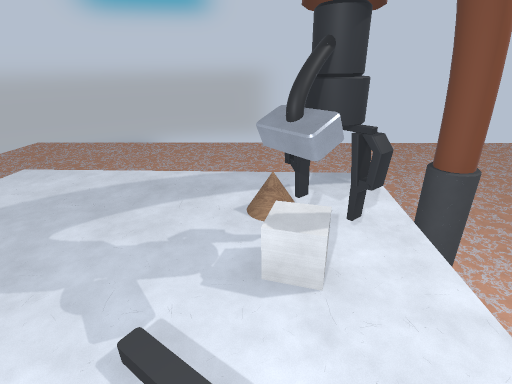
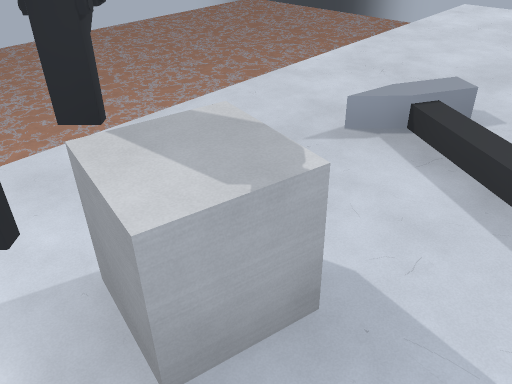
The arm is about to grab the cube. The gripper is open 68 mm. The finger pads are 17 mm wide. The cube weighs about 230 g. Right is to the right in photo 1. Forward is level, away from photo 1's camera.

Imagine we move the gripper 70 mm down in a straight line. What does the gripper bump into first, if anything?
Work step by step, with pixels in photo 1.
Path of the gripper's tip: [325, 205] to [321, 256]
Height above the table: 59 mm to -11 mm
After 60 mm, a finger hits the table at [297, 239].
Answer: The table
